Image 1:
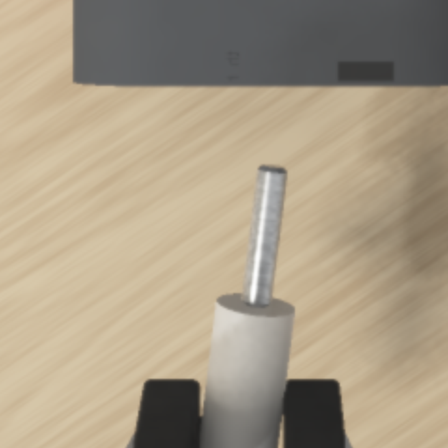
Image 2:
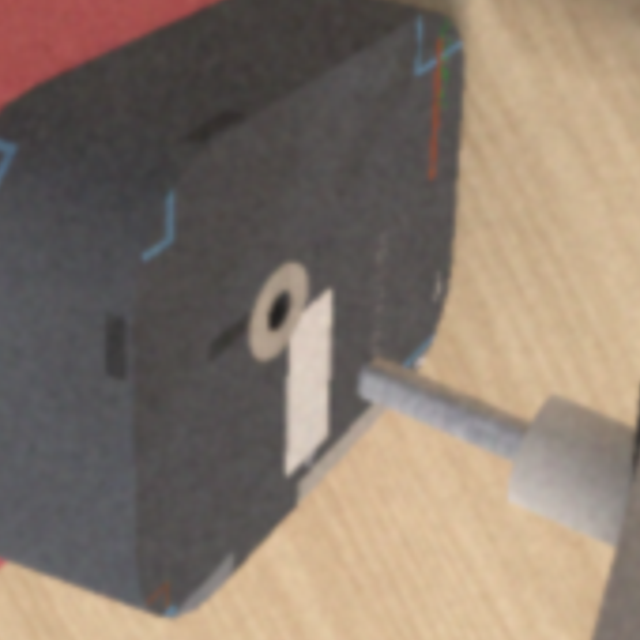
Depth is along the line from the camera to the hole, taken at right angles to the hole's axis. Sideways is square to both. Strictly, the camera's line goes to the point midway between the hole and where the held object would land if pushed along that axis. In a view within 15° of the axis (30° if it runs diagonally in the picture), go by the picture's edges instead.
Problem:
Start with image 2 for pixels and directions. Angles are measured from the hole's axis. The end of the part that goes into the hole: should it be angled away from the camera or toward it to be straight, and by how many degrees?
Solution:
Away from the camera, 4°
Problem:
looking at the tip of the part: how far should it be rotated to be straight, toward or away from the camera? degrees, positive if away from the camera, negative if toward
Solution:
+4°
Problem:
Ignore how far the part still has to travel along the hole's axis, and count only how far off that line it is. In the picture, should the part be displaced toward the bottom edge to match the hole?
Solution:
No
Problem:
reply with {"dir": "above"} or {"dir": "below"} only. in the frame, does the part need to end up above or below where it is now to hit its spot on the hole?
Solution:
{"dir": "above"}
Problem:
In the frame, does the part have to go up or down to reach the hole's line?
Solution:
It has to go up in the frame.
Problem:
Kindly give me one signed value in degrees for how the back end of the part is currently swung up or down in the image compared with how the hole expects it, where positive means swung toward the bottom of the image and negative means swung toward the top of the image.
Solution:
+6°
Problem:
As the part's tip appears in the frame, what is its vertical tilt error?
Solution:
Tip tilted up
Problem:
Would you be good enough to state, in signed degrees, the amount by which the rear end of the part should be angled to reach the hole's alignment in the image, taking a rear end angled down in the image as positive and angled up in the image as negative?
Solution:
-6°
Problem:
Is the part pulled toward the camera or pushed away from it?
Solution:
pulled
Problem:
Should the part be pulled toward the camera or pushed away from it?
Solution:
pushed
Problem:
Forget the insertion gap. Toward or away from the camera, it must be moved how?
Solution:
Away from the camera
